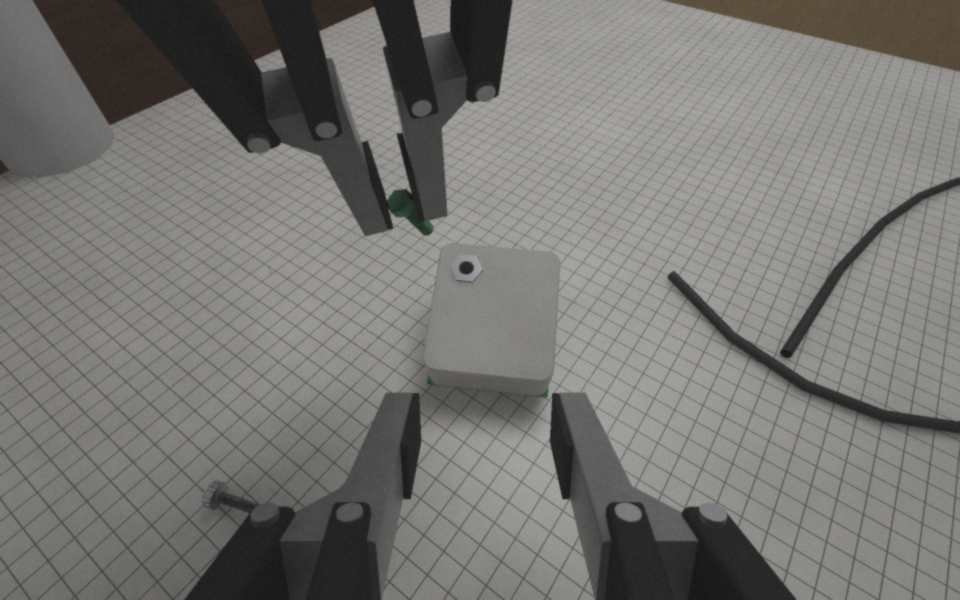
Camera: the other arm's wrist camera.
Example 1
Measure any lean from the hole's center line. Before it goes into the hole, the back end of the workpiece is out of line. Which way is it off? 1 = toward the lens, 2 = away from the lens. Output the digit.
1
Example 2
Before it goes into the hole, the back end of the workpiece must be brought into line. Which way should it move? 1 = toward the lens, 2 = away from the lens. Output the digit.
2
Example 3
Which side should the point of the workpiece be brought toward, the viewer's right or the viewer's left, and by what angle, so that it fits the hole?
The viewer's left, 18°
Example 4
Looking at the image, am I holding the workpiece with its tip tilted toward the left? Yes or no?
No
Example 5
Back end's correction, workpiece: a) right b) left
a
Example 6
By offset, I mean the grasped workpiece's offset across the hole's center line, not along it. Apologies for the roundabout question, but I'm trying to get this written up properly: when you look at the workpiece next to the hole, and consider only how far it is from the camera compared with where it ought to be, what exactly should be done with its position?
Move it farther from the camera
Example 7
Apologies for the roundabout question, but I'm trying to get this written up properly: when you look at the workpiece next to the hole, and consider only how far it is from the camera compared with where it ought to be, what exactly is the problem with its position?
It's too close to the camera
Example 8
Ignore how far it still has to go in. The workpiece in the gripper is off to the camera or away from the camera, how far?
To the camera, 2.0 mm.
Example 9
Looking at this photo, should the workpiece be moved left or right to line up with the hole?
It should be moved right.
